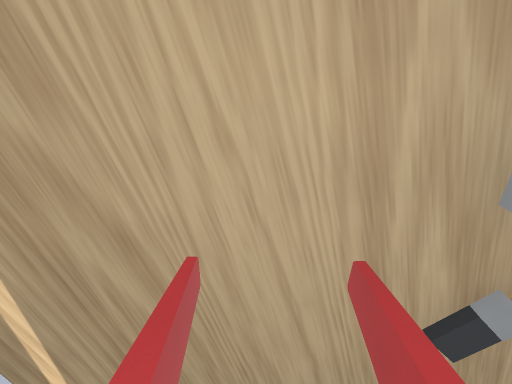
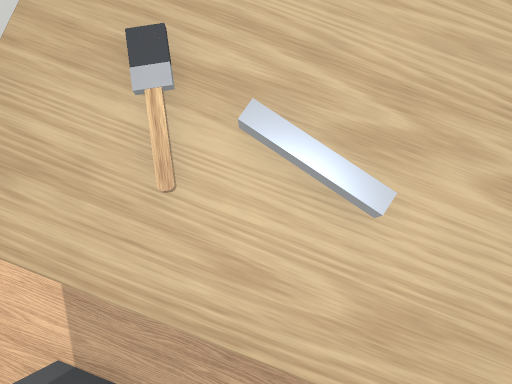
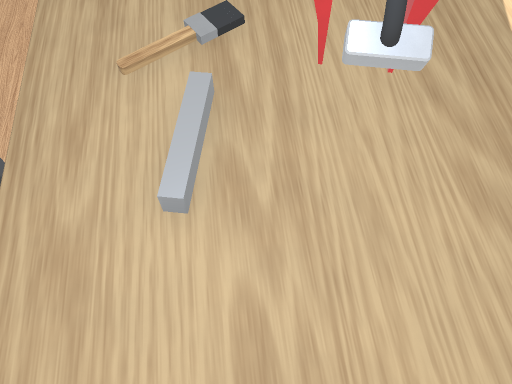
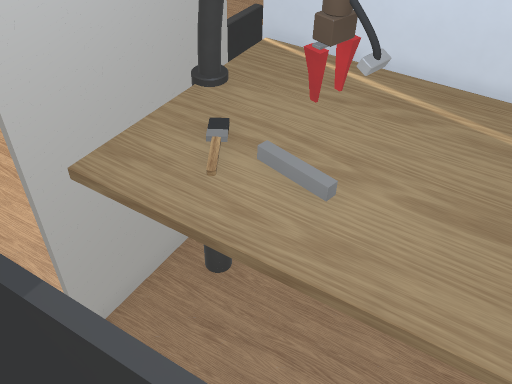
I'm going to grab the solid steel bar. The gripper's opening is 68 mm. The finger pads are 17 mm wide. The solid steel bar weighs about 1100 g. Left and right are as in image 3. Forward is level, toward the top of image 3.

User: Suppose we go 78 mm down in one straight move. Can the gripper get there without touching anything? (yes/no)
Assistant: no
